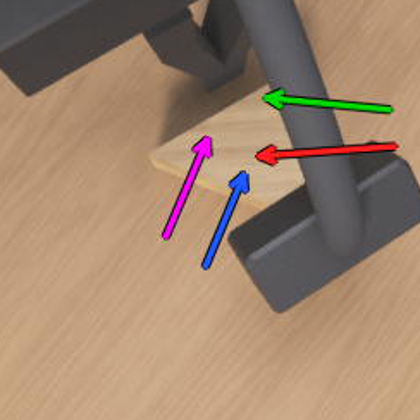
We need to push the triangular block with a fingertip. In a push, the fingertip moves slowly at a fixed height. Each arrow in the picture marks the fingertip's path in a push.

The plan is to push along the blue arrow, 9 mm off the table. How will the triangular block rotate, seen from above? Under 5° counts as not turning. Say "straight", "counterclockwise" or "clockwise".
straight
